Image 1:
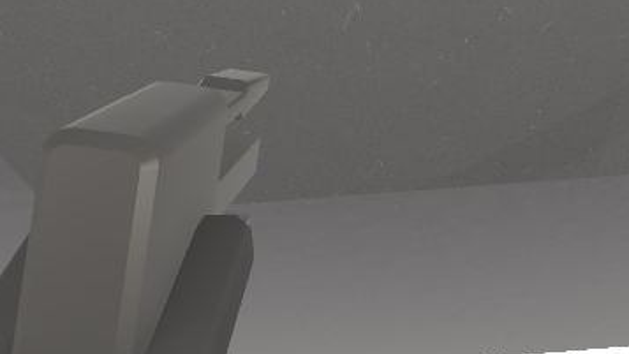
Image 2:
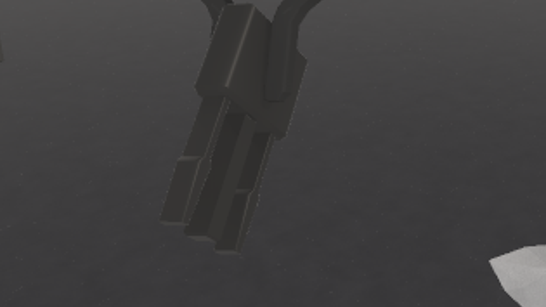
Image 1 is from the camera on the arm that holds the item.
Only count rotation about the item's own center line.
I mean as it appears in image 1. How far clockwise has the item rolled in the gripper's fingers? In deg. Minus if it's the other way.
8
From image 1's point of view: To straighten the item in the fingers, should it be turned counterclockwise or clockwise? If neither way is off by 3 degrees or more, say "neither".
counterclockwise
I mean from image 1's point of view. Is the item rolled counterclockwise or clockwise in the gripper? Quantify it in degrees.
8 degrees clockwise
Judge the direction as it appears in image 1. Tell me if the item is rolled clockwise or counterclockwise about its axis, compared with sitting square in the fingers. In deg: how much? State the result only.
8 degrees clockwise
